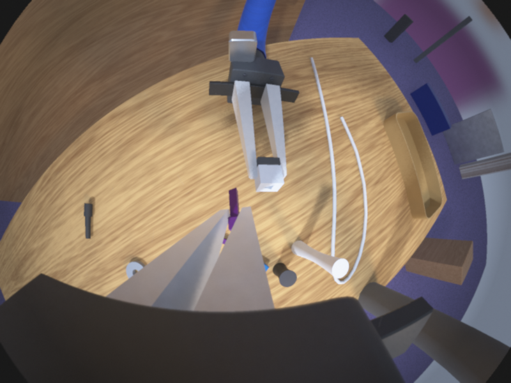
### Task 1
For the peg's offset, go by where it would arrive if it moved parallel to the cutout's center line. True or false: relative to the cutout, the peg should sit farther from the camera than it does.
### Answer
True

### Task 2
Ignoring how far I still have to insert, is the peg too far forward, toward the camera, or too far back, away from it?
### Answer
It's too far forward.

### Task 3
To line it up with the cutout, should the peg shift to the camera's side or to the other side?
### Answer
the other side

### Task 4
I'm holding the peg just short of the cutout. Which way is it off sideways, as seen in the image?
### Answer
Left.

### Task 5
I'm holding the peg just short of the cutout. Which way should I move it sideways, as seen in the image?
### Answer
Right.

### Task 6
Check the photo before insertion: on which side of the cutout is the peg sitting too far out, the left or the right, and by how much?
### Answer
The left, 31 mm
